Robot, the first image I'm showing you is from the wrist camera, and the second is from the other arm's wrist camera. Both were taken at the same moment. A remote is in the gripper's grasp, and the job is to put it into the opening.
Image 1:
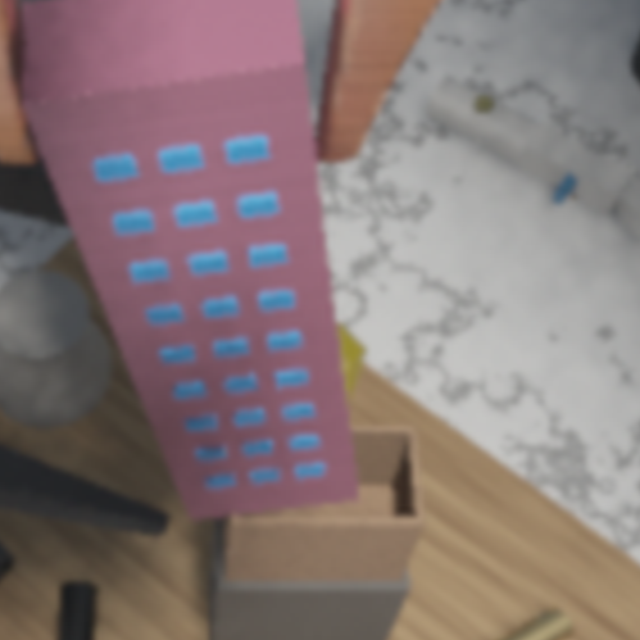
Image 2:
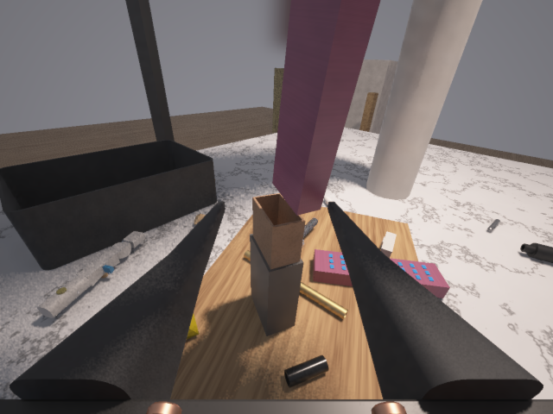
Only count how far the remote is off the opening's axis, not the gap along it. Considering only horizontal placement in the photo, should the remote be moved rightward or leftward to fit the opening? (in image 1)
It should be moved rightward.
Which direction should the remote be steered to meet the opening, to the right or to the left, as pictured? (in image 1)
It should be steered to the right.
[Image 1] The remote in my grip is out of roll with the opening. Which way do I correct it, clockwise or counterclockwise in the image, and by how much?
Clockwise, by 3.2°.
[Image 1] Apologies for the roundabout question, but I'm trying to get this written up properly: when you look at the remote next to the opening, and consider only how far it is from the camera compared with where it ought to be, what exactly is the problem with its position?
It's too close to the camera
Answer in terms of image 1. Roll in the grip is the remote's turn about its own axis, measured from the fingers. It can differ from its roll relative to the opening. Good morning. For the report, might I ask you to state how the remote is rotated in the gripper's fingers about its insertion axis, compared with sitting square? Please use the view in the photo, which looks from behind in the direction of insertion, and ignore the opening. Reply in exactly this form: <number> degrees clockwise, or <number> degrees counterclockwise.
3.2 degrees counterclockwise
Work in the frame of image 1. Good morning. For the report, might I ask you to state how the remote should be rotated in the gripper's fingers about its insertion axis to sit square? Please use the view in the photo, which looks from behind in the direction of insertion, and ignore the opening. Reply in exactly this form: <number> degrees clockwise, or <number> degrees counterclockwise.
3.2 degrees clockwise
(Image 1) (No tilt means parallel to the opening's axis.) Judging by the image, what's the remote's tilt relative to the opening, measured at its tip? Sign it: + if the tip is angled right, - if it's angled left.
9.0°
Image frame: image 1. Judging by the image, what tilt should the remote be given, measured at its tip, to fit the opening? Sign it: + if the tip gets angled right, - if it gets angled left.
-9.0°
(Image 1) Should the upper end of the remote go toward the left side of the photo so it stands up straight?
No
